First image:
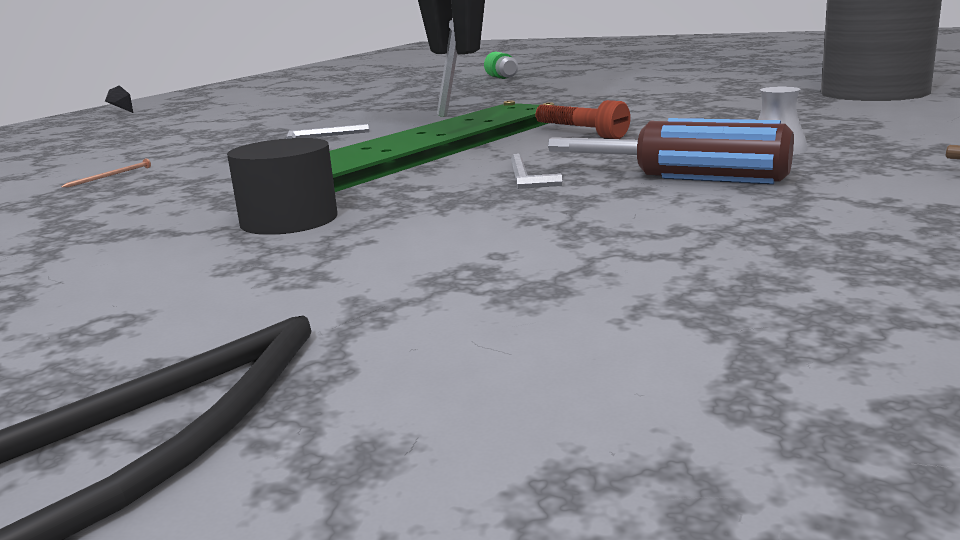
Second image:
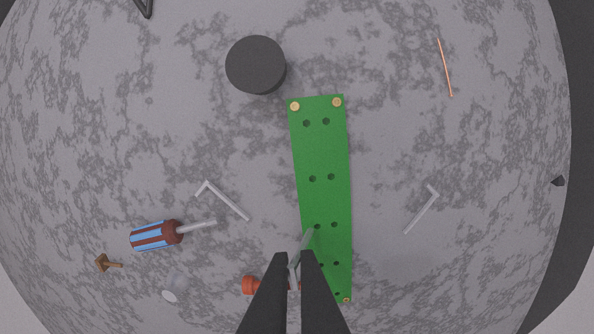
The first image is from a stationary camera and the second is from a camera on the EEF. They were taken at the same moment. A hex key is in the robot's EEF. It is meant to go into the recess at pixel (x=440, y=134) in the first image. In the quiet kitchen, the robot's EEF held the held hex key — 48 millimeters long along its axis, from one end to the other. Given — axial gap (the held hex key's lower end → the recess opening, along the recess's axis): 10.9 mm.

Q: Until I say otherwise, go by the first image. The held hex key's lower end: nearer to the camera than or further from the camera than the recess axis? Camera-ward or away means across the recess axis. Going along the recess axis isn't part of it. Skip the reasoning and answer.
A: Nearer

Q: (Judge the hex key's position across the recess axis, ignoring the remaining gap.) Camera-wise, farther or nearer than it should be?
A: Nearer
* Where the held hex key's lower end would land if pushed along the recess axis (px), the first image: (443, 137)
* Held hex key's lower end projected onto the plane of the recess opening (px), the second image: (309, 222)
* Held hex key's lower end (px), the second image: (310, 230)
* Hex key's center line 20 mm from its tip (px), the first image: (448, 76)
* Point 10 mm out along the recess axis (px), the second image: (318, 233)

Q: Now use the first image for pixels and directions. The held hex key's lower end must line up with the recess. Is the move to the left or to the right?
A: Left
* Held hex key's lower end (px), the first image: (441, 115)
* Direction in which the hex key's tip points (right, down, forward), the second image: [0.30, -0.29, 0.91]
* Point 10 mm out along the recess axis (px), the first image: (439, 115)

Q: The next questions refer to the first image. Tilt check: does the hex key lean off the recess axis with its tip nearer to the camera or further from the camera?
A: Further

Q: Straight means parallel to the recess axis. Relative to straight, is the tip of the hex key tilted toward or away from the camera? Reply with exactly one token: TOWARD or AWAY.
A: AWAY
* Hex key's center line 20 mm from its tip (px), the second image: (303, 245)
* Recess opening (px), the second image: (317, 226)

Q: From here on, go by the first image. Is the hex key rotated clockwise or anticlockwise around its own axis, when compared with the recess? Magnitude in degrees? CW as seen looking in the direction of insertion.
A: Unclear from this view: probably between 29 degrees clockwise and 9 degrees anticlockwise. I'd look again from closer, or from another side.

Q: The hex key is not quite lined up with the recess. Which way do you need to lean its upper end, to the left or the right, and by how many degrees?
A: To the left, 13°

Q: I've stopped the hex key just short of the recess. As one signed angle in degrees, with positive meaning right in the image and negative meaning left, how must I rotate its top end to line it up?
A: -13°
